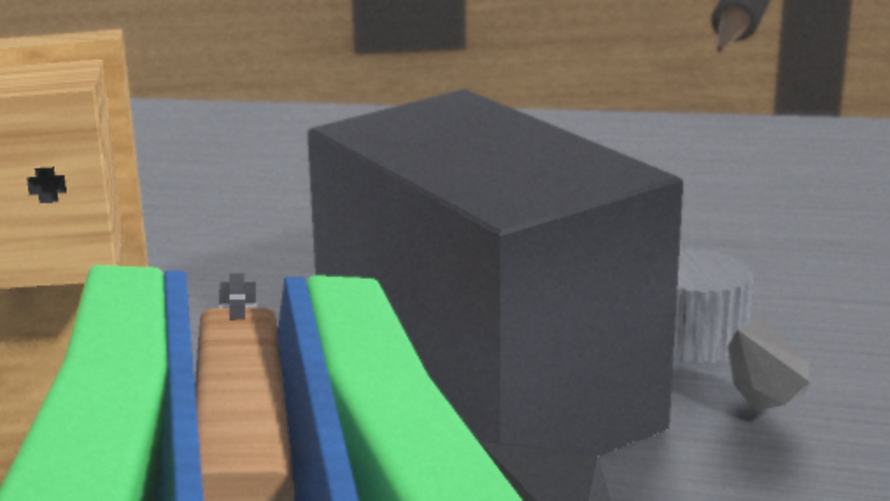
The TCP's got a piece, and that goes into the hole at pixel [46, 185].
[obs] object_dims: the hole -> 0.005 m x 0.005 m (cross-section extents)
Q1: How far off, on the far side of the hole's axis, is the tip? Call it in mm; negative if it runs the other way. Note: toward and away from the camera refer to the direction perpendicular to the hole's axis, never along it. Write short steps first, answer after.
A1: Tip at (237, 288), hole at (46, 185)
Gap along the axis ≈ 22.6 mm
Pushed straight in, it lands at (236, 213)
Its miss has a component of 0.1 px away from the camera
Scale that way ≈ 6.63 px/mm
Offset = 0.1 / 6.63 = 0.0 mm
Answer: 0.0

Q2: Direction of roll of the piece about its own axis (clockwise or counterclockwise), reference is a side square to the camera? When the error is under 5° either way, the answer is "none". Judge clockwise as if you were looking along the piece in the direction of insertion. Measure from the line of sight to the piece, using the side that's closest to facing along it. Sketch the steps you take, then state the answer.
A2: Across its tip, its midline runs from (219, 288) to (255, 287)
Square to the camera, that would run from (219, 288) to (255, 288)
So it's rolled about 1° counterclockwise
Answer: none

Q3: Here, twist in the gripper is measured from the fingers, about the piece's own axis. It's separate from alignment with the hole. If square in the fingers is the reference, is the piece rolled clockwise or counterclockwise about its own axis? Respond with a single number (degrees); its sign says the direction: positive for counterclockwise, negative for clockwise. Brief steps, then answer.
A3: Across its tip, its midline runs from (219, 288) to (255, 287)
Square in the fingers, that would run from (219, 286) to (255, 289)
So it's rolled about 7° counterclockwise
Answer: +7

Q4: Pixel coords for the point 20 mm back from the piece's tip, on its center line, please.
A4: (238, 371)

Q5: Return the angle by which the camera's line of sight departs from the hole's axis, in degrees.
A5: 24

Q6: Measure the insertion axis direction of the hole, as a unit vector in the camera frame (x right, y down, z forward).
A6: [0.05, -0.39, 0.92]

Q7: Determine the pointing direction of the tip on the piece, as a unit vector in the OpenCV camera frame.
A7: [0.05, -0.39, 0.92]

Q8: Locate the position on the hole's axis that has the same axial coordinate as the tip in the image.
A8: (23, 256)
